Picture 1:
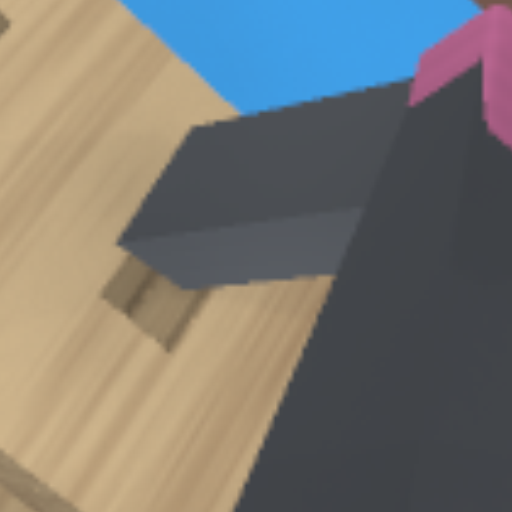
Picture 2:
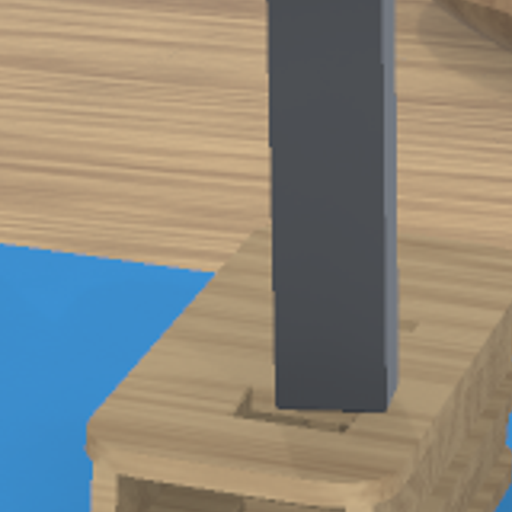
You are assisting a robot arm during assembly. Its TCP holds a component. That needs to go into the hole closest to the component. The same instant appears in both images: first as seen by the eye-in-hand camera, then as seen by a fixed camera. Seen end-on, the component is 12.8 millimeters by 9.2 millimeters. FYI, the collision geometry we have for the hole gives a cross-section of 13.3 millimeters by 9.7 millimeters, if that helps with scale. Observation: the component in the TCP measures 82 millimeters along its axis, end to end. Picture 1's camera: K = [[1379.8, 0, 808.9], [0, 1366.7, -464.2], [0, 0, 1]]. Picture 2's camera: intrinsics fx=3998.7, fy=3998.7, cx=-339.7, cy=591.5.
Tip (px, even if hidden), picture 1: (185, 207)
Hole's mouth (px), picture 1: (180, 261)
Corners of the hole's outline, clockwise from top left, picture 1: (187, 176), (248, 231), (172, 350), (104, 293)
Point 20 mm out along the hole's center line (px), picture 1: (296, 230)
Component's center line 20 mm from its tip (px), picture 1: (291, 189)
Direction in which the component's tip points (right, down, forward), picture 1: [-0.76, 0.35, 0.54]
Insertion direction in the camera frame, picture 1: [-0.79, 0.40, 0.47]
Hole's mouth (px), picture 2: (296, 409)
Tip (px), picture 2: (337, 399)
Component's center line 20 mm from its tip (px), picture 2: (334, 235)
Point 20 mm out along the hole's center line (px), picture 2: (308, 245)
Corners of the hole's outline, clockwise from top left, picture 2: (252, 386), (363, 403), (342, 432), (229, 415)
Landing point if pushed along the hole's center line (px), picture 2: (336, 404)
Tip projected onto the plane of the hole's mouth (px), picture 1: (181, 208)

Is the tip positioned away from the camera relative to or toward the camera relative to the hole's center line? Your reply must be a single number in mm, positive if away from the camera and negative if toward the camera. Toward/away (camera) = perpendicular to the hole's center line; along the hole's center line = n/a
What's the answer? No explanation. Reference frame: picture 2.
+2

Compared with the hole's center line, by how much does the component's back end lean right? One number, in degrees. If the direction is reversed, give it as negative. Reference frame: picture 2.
-5

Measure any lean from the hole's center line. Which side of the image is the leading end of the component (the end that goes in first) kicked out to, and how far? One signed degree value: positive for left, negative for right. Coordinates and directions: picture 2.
-5°

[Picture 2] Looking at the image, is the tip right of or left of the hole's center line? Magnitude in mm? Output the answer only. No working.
Right, 5 mm

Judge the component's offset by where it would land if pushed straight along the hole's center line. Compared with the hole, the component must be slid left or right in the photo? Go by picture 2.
Left

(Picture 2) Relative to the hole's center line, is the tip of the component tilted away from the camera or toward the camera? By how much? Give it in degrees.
Toward, 1 degree

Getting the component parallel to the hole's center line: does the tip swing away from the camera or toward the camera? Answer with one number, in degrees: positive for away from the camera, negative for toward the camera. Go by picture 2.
+1
